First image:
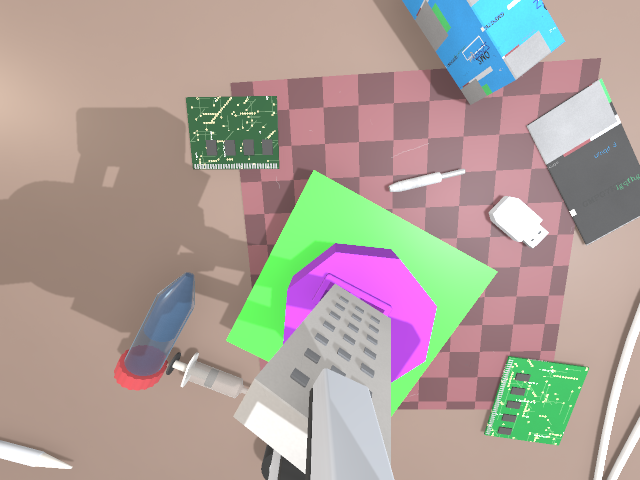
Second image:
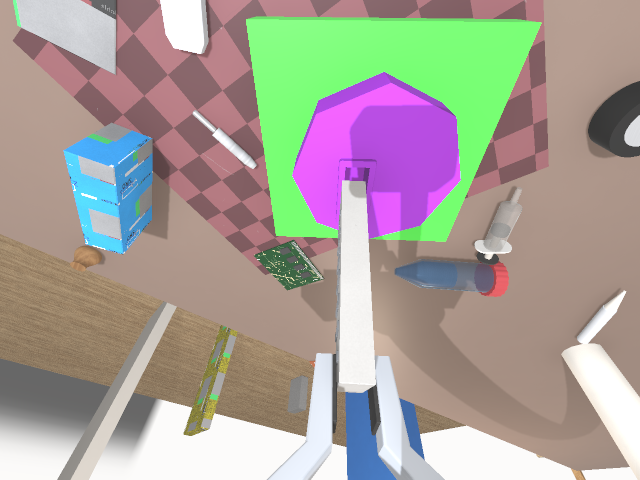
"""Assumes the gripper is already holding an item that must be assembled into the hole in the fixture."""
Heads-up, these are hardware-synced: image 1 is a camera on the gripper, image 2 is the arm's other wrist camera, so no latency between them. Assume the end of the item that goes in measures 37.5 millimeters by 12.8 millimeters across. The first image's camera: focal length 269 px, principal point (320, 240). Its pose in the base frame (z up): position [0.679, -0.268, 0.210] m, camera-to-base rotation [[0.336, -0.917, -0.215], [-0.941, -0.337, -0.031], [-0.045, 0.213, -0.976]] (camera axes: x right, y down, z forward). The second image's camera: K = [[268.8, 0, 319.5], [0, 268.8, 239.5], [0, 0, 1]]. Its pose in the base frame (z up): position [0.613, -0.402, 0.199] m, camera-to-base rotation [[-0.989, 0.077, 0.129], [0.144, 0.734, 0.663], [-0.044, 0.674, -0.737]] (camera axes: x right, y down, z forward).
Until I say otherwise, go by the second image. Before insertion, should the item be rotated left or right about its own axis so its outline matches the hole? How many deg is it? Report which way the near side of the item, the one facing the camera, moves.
0°
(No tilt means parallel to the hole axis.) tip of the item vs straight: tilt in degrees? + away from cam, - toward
-14°
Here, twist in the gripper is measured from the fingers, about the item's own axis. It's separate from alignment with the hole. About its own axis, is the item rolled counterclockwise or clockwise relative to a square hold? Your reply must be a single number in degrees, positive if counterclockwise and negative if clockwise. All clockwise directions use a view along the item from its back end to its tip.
0
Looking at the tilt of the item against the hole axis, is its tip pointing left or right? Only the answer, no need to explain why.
right
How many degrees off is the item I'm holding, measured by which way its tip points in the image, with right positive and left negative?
3°
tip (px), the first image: (356, 309)
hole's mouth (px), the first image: (352, 305)
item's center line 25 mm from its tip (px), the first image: (350, 325)
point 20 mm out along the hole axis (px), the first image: (354, 321)
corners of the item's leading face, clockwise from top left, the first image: (335, 283), (390, 318), (379, 335), (324, 300)
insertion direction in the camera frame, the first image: [0.04, -0.21, 0.98]
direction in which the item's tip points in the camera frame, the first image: [0.25, -0.08, 0.96]
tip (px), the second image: (350, 203)
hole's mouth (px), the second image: (354, 195)
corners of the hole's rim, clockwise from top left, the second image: (345, 167), (369, 167), (362, 220), (341, 219)
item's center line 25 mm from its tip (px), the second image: (351, 237)
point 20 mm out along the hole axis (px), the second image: (356, 214)
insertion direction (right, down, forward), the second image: [0.04, -0.67, 0.74]
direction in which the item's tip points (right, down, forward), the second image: [0.06, -0.83, 0.55]
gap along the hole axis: 9.4 mm
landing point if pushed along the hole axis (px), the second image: (350, 194)
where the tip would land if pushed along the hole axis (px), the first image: (355, 302)
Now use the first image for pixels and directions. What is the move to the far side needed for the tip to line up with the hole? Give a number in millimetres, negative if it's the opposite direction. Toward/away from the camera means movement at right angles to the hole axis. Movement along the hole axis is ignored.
+1.7
